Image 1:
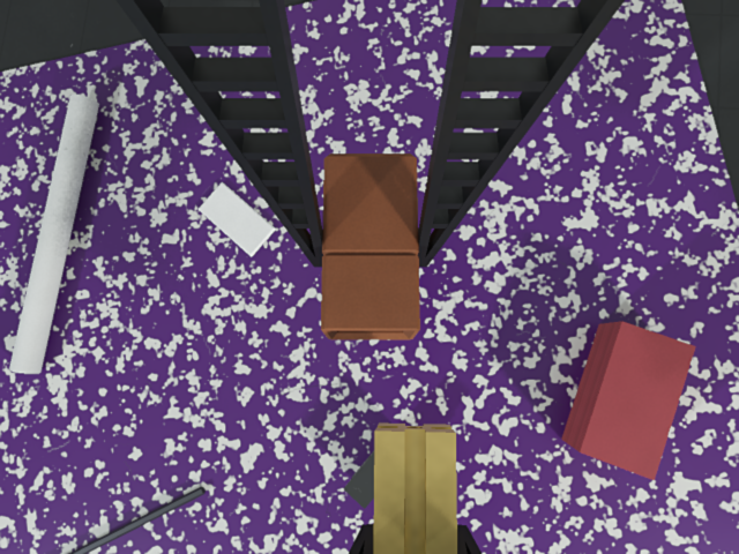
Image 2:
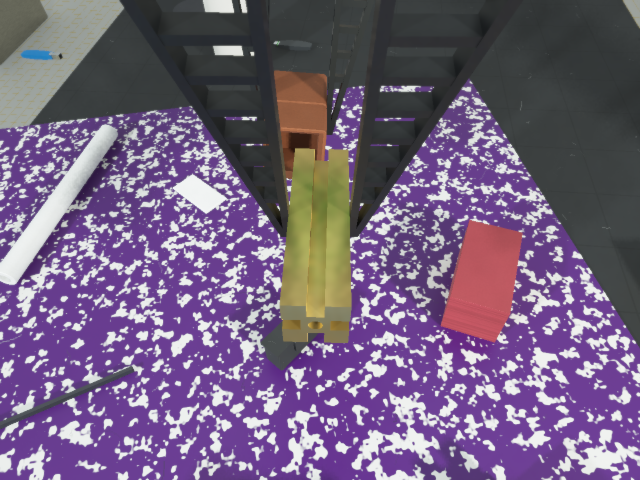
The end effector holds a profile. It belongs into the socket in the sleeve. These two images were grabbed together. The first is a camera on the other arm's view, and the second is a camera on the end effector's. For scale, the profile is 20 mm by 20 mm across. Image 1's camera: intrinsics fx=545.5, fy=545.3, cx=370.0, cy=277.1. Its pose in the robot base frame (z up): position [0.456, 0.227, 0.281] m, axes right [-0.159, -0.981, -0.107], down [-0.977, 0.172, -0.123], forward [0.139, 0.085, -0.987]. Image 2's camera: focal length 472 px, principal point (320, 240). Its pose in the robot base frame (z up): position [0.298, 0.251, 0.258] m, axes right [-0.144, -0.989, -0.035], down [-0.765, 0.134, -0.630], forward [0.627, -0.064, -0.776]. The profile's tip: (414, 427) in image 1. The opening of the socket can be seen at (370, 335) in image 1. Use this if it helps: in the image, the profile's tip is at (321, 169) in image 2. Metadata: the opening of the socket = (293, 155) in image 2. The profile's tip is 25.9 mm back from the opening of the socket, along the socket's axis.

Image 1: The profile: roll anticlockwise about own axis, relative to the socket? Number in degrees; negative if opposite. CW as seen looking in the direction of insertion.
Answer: 4

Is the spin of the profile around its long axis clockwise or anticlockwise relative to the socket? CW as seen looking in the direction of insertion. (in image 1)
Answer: anticlockwise

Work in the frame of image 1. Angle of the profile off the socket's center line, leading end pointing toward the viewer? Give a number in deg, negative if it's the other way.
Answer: 3

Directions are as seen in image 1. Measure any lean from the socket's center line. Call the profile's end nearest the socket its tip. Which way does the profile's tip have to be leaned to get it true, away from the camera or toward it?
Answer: Away

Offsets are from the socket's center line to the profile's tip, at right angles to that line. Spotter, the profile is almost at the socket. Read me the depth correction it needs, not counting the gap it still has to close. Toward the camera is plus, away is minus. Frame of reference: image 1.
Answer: -12.4 mm
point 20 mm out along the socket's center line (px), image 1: (370, 404)
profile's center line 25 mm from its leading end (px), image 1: (414, 527)
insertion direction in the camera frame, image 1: [0.00, -0.98, 0.21]
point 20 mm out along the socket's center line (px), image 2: (291, 183)
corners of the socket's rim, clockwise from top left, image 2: (270, 133), (318, 137), (315, 175), (270, 172)
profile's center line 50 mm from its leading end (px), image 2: (317, 271)
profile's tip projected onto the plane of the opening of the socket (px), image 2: (322, 132)
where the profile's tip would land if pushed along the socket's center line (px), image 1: (413, 330)
